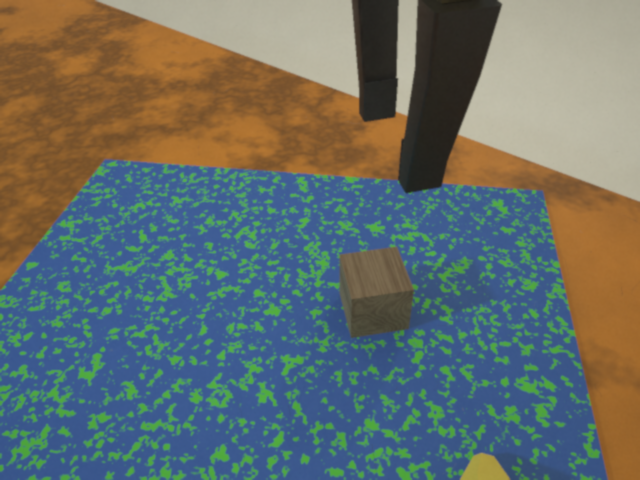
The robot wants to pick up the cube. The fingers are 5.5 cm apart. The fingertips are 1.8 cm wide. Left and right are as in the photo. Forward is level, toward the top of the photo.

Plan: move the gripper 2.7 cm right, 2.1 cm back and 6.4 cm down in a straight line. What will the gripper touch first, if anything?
Nothing
